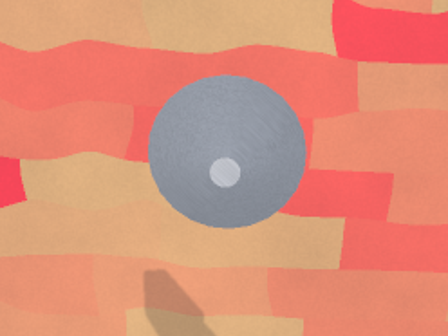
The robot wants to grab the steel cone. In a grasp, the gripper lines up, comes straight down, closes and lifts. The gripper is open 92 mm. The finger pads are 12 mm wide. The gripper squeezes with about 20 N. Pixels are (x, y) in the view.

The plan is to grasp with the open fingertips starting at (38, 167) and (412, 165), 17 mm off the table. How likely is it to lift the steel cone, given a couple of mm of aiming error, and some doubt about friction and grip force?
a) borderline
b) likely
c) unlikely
c
